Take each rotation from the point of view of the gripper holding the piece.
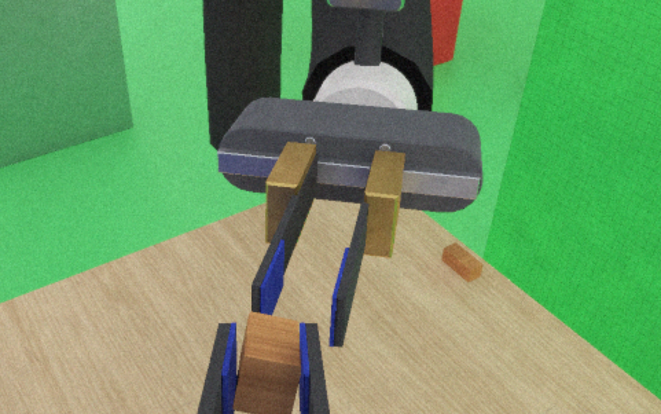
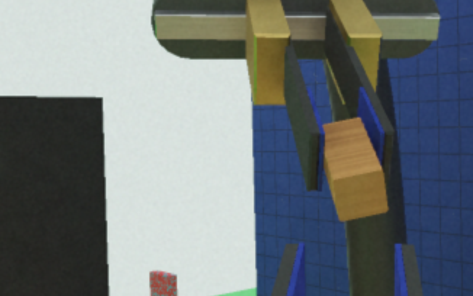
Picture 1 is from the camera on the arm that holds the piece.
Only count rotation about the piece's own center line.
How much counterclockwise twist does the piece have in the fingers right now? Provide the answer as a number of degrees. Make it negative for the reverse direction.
-11
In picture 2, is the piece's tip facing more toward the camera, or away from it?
toward
